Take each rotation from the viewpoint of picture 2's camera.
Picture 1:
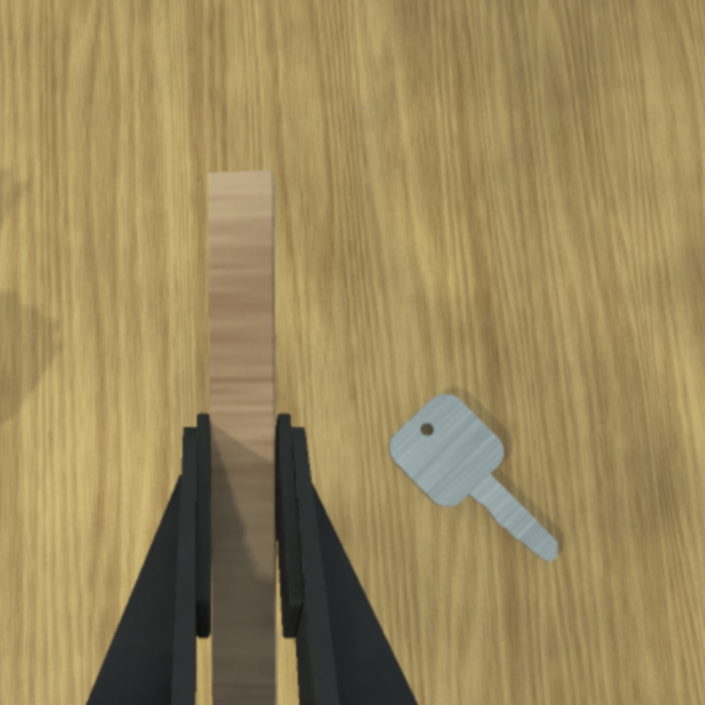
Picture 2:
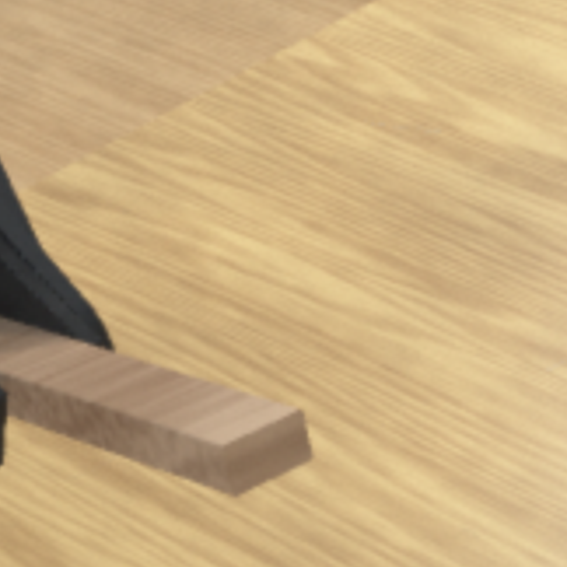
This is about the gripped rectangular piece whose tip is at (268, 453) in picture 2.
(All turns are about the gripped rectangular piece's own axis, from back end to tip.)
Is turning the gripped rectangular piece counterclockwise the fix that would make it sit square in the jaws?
yes
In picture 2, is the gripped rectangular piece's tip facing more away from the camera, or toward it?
toward
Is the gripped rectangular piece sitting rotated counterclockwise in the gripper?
no
